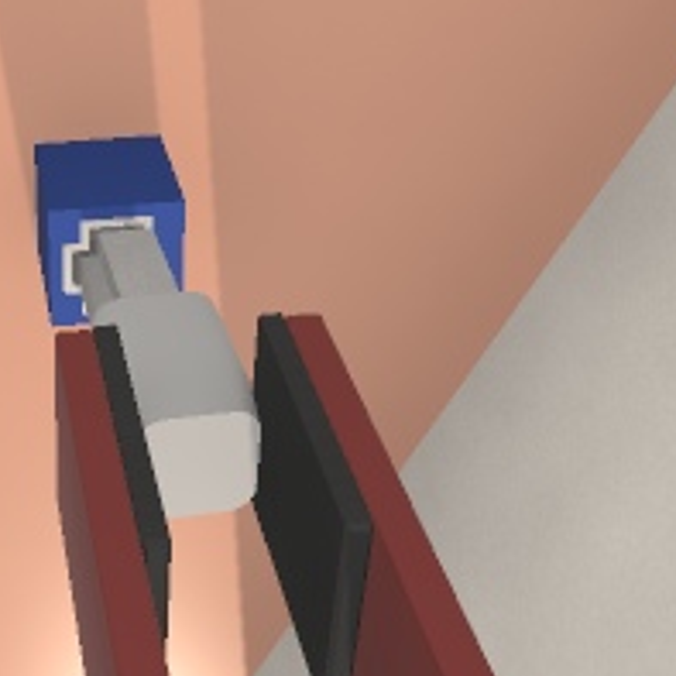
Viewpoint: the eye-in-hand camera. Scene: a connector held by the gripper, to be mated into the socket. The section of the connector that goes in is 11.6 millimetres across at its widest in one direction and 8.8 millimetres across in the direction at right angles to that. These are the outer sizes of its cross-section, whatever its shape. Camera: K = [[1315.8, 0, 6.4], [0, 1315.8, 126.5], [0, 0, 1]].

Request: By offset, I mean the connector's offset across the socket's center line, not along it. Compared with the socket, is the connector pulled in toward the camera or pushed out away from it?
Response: Pulled in

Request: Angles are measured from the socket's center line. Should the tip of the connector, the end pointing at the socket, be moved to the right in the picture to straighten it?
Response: Yes

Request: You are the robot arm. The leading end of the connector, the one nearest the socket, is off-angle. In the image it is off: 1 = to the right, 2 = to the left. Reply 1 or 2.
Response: 2

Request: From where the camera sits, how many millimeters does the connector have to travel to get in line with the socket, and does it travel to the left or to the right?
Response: 0.7 mm, to the left
